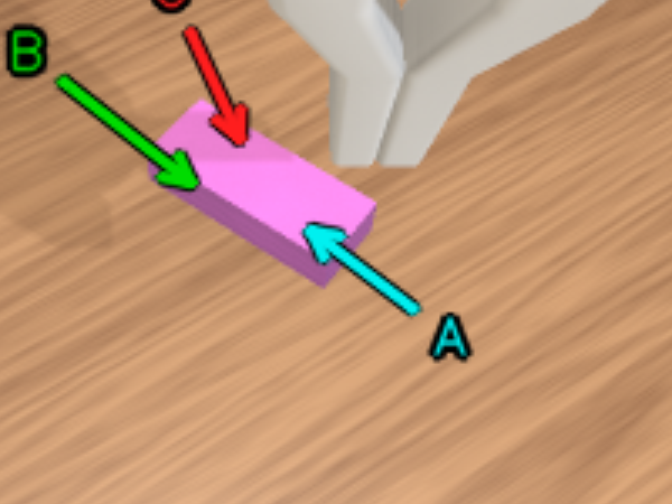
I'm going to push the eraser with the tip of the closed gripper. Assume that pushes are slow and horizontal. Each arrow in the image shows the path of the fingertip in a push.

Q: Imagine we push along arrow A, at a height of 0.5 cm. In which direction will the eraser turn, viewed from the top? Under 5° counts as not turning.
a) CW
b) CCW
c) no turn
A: c
